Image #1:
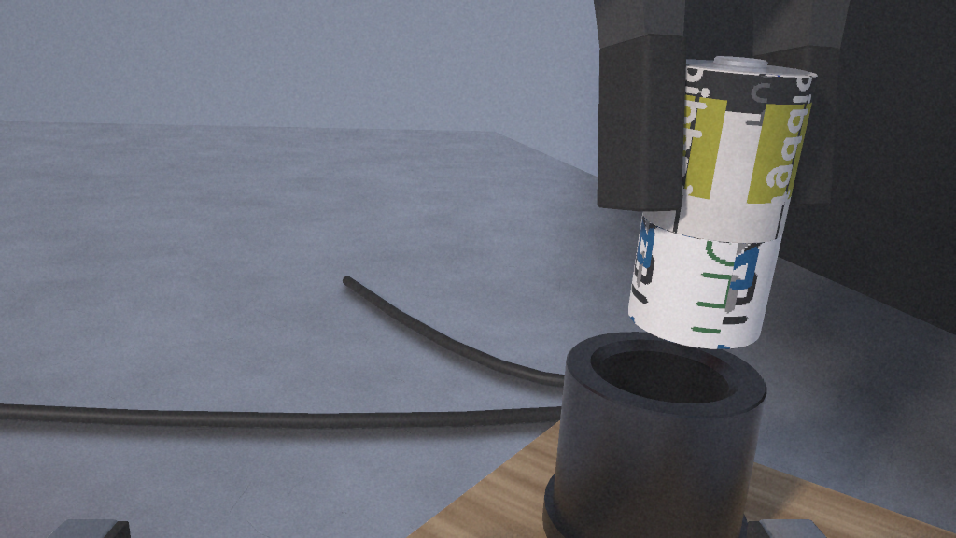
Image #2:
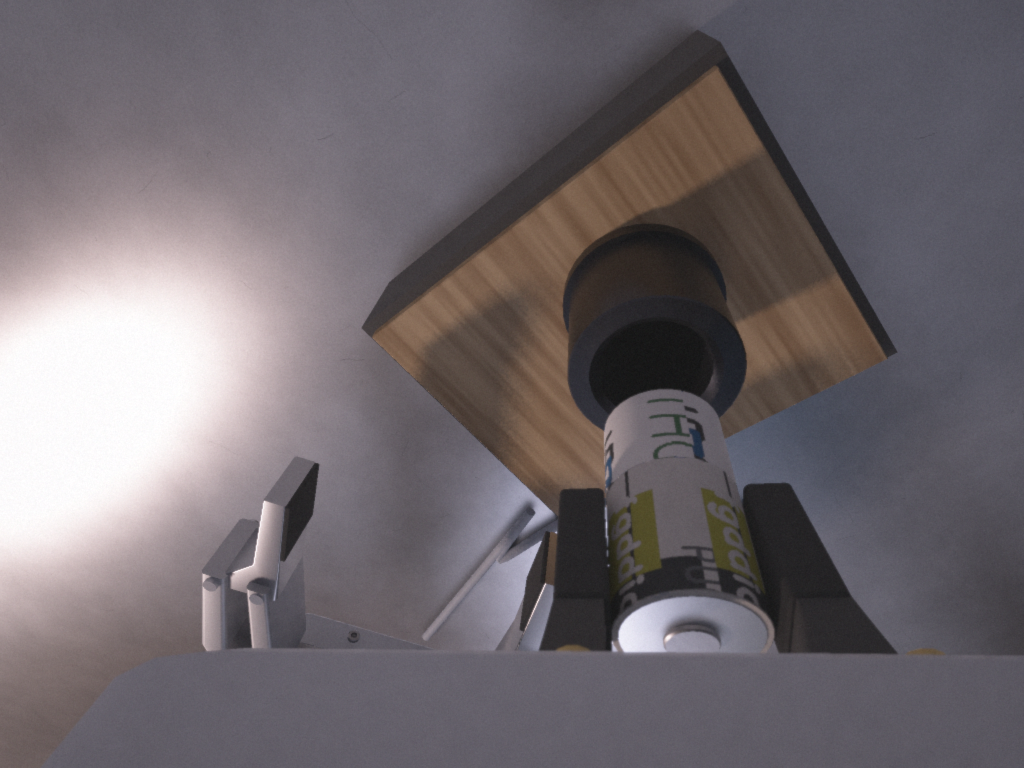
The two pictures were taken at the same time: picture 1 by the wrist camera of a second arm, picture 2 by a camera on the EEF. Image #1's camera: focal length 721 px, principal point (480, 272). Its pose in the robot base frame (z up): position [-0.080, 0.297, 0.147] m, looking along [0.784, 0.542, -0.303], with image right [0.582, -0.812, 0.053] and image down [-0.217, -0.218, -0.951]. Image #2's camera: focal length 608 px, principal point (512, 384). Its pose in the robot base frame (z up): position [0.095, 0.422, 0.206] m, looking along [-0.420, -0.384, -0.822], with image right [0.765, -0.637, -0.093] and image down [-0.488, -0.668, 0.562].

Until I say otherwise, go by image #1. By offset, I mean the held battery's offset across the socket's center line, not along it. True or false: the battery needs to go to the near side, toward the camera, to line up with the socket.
False
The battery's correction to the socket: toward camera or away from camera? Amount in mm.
Away from camera, 5 mm.
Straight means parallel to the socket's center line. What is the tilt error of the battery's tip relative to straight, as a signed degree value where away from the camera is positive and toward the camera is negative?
+3°
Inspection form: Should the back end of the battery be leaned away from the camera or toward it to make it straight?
The back end should be leaned 3° away from the camera.
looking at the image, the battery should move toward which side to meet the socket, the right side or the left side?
the left side
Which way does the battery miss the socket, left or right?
right
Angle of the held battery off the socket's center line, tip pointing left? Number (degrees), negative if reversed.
2
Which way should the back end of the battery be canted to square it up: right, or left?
It should be canted left.
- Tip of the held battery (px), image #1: (692, 321)
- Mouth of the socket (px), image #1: (663, 368)
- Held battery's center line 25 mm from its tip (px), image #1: (714, 202)
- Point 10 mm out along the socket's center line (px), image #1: (670, 325)
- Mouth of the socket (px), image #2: (655, 375)
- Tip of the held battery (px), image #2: (661, 433)
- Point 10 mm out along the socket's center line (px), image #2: (659, 399)
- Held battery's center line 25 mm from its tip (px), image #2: (673, 518)
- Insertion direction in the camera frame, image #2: [0.09, -0.56, 0.82]
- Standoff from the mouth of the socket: 1.4 cm
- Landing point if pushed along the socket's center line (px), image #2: (655, 398)
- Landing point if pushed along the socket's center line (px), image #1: (683, 382)
